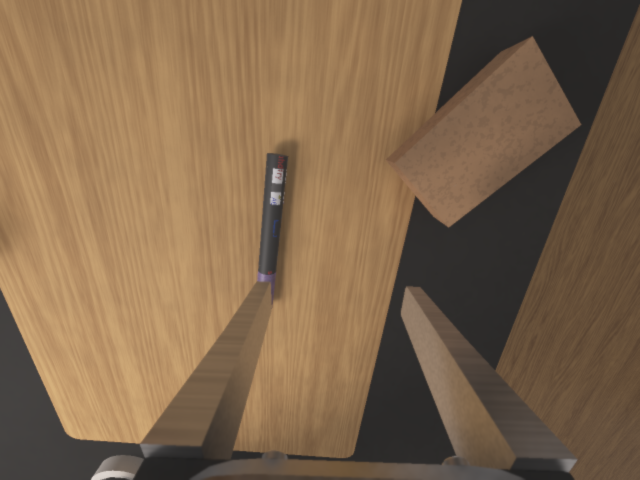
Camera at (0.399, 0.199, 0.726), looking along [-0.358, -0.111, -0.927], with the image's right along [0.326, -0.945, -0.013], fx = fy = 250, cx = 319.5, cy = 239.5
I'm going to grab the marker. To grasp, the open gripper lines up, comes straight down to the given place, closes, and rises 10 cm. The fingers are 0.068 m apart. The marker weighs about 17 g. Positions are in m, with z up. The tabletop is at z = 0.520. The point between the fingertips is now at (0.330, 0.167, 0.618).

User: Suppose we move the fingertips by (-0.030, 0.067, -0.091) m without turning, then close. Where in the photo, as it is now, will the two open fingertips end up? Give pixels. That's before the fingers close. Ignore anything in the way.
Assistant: (208, 240) and (286, 243)

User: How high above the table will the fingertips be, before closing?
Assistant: 0.007 m

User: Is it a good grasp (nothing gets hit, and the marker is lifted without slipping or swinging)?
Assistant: Yes

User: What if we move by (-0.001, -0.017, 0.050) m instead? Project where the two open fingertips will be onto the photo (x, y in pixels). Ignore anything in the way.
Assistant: (289, 397) and (489, 404)

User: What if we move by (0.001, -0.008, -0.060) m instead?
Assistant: (298, 250) and (390, 253)

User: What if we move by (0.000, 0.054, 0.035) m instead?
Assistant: (107, 308) and (295, 315)

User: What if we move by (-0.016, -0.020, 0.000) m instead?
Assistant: (299, 328) and (423, 333)
